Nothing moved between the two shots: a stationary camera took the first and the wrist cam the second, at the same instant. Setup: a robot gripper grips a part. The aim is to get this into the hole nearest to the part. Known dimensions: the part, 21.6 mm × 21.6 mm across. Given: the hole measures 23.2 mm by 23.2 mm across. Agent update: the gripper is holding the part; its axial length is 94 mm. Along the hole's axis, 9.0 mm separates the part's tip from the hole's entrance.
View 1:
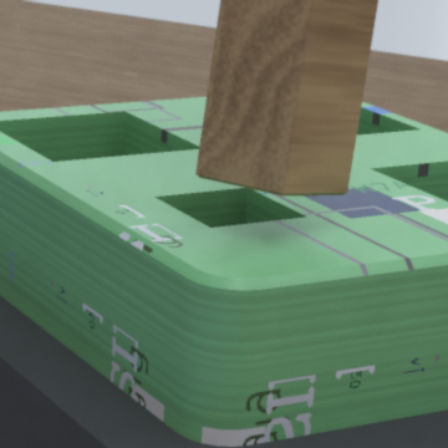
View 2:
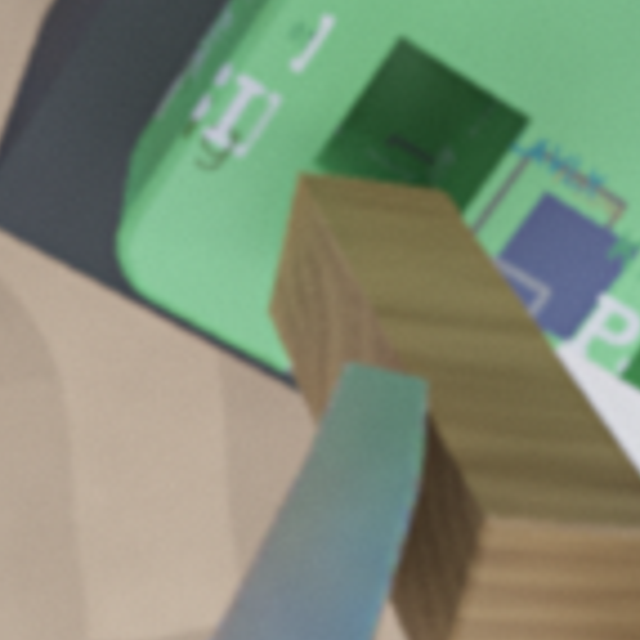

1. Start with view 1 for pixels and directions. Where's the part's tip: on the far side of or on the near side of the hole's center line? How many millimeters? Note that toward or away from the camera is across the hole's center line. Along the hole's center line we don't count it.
near side, 14.5 mm
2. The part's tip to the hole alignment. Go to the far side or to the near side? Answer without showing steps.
far side
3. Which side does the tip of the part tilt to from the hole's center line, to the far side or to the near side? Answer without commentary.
near side
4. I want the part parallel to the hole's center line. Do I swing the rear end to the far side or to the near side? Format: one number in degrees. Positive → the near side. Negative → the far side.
+9
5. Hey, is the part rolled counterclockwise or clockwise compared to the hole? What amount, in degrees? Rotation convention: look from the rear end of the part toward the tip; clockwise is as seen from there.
counterclockwise, 20 degrees
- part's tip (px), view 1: x=271, y=186
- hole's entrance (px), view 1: x=229, y=206
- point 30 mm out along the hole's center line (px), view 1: x=240, y=64
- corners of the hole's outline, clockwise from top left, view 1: x=154, y=196, x=247, y=187, x=307, y=216, x=210, y=227
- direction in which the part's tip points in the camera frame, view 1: [-0.13, 0.97, 0.19]
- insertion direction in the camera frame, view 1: [-0.04, 0.94, 0.34]
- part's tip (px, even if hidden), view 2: x=355, y=250
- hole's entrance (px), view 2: x=422, y=141
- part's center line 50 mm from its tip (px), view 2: x=446, y=414
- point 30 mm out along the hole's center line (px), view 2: x=440, y=221
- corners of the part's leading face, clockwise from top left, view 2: x=301, y=174, x=438, y=194, x=406, y=321, x=271, y=306
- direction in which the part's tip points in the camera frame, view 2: [-0.32, -0.43, 0.85]
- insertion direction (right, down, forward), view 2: [-0.15, -0.44, 0.89]
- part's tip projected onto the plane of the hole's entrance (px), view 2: x=352, y=225
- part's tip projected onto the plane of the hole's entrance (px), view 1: x=267, y=229
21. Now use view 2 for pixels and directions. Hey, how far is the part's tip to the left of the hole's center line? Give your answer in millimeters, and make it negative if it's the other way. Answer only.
+12.1
